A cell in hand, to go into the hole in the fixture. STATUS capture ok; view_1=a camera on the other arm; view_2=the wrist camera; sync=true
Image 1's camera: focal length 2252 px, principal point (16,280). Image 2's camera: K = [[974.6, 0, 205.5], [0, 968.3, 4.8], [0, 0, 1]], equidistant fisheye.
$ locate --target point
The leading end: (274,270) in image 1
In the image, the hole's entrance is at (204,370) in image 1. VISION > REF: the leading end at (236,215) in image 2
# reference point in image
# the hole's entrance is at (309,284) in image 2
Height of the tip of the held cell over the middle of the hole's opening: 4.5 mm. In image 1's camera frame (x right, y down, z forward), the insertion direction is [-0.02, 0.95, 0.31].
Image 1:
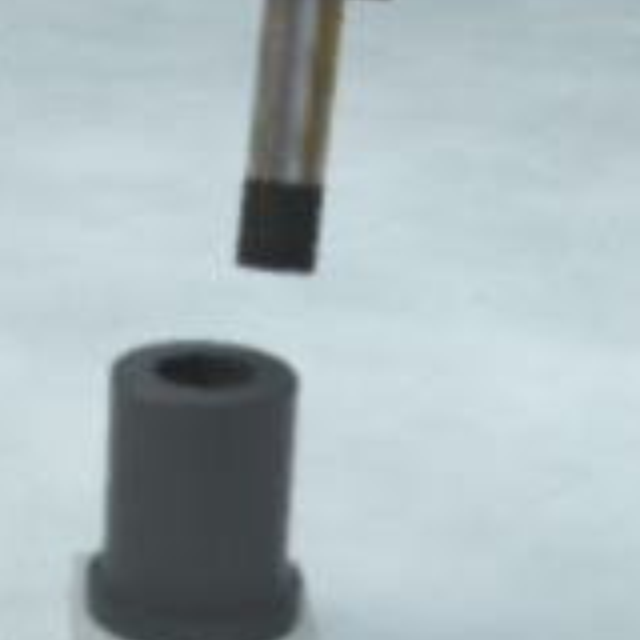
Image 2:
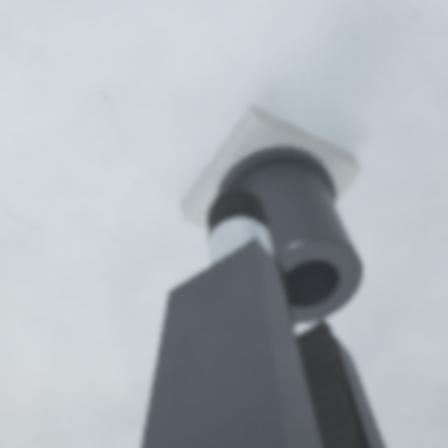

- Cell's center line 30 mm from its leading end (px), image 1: (299,36)
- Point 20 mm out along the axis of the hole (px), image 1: (212,208)
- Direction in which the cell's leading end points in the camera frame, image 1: [-0.10, 0.99, 0.09]
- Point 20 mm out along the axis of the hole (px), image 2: (337,353)
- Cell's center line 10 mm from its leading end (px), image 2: (239,241)
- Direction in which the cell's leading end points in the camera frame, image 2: [-0.02, -0.24, 0.97]
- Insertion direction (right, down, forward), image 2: [-0.17, -0.41, 0.90]
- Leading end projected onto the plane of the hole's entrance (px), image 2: (231,200)
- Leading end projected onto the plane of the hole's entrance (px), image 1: (272,303)
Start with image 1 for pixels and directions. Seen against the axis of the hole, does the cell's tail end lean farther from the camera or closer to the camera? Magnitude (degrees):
Farther, 13 degrees
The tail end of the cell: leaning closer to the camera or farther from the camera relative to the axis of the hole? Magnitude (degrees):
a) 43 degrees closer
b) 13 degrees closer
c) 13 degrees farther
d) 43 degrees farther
c
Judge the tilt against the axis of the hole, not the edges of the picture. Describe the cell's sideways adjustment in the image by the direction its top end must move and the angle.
Left, 3°
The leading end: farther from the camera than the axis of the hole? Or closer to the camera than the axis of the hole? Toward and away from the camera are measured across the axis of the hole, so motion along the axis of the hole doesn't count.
Farther
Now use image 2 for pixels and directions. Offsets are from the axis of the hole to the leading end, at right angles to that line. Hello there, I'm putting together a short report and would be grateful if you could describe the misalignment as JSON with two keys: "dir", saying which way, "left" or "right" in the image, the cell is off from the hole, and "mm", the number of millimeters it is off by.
{"dir": "left", "mm": 8}
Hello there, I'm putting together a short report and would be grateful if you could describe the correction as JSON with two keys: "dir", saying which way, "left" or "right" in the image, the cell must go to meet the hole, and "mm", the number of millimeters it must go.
{"dir": "right", "mm": 8}
